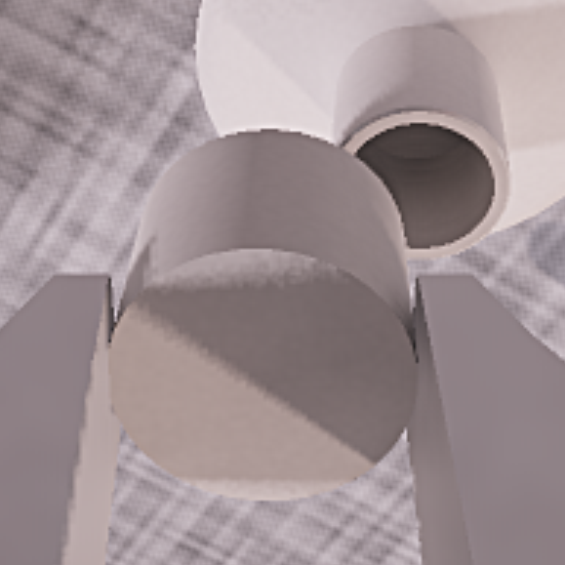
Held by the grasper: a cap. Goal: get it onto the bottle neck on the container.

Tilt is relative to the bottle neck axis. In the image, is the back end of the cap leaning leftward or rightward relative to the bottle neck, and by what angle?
Rightward, 2°
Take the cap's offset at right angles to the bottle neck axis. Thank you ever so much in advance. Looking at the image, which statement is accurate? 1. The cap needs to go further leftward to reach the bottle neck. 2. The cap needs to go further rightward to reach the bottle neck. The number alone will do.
2
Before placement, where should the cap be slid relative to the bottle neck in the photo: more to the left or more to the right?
It should be slid more to the right.
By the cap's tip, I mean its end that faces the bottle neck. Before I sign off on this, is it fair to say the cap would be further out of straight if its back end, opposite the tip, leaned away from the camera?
No
